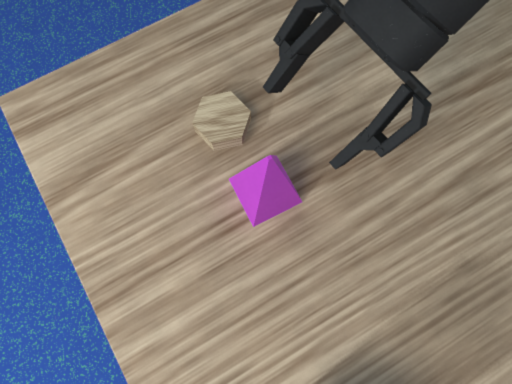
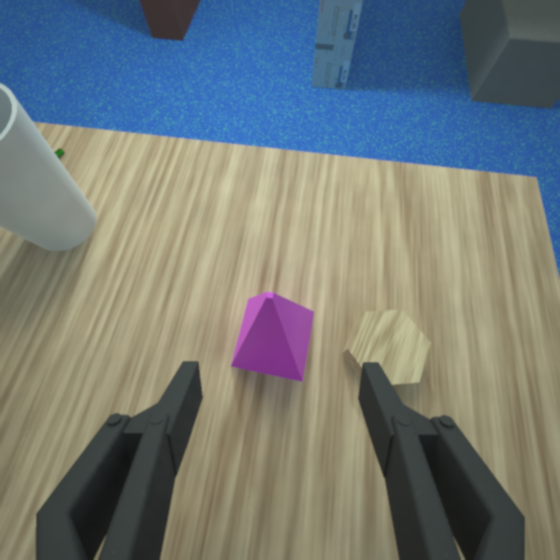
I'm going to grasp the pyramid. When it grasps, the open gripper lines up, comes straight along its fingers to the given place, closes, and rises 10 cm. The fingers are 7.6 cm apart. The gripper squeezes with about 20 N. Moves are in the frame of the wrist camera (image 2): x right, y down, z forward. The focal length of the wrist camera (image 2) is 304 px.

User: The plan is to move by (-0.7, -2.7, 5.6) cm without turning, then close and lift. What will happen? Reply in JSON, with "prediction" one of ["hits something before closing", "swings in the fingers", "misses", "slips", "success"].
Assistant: {"prediction": "success"}

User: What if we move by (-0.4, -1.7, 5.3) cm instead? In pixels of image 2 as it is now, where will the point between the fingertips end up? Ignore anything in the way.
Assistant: (274, 327)

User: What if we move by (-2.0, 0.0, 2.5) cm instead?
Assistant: (244, 366)
